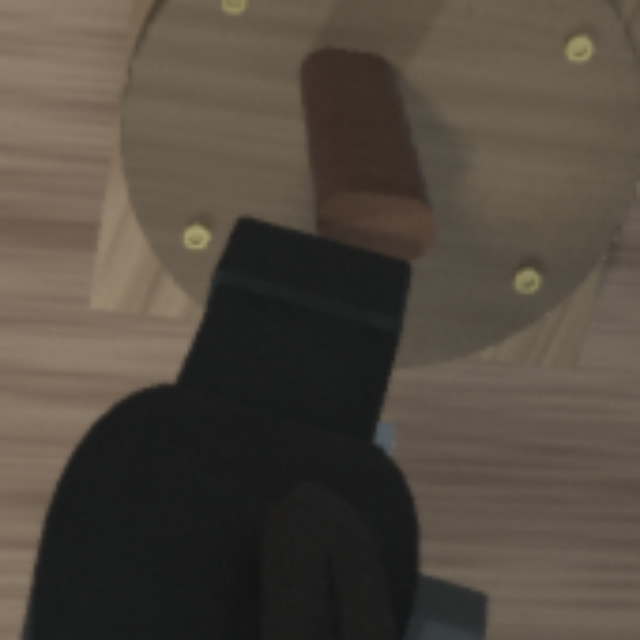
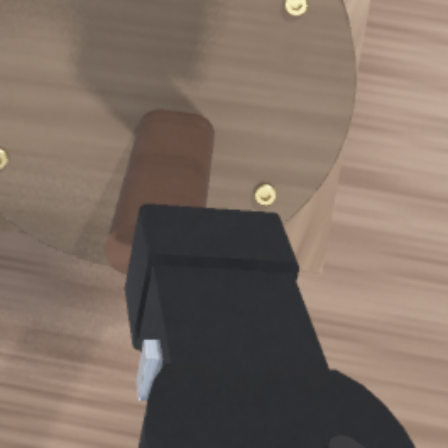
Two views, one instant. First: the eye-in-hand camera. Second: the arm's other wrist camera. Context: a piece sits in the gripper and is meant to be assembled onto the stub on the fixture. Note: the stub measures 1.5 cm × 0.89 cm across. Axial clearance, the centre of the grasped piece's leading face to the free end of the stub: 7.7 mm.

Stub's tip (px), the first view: [376, 227]
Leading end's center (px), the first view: [312, 294]
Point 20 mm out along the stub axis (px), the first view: [394, 318]
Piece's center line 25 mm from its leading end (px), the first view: [276, 412]
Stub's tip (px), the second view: [152, 253]
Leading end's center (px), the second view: [202, 252]
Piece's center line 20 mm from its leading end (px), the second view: [223, 334]
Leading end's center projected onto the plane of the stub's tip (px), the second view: [205, 226]
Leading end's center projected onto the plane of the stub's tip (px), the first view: [308, 260]

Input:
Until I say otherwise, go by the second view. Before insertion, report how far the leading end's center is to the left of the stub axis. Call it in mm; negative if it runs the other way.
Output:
-7.5

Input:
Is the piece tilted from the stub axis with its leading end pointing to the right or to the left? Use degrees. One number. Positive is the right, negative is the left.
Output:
-12

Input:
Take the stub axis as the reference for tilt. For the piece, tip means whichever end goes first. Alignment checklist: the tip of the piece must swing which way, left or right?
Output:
right

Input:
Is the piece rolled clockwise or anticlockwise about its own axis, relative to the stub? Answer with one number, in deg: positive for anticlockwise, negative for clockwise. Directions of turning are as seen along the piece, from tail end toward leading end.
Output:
-3

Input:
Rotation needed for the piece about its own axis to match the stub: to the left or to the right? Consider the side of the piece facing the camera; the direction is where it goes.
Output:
Left

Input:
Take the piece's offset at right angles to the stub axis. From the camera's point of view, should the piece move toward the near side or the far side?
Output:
Toward the far side.

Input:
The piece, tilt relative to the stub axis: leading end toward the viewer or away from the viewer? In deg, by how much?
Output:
1 degree toward

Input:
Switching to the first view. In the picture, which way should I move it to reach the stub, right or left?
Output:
right
